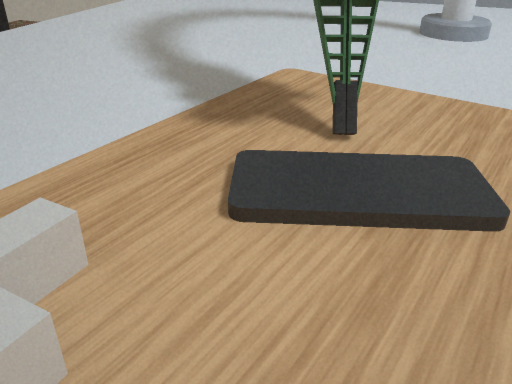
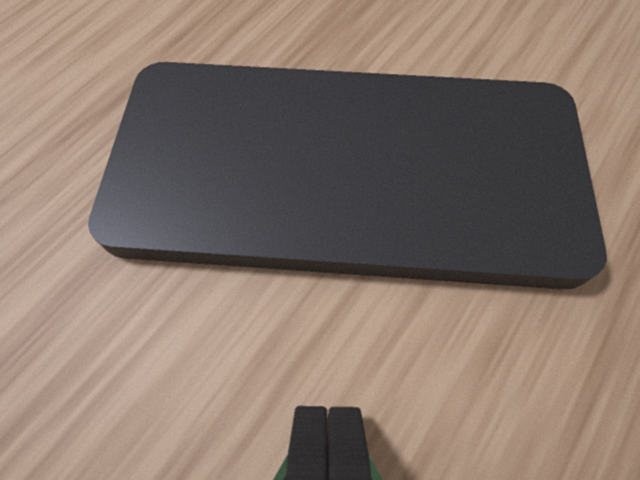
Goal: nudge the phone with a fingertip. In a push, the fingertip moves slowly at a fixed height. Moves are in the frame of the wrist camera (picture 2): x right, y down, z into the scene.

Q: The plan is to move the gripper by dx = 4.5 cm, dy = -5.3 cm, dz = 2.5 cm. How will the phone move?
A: It slides, and turns counterclockwise by about 20° (seen from above).

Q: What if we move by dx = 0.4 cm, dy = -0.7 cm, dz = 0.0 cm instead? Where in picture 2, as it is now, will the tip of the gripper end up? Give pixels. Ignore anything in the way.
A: (344, 394)
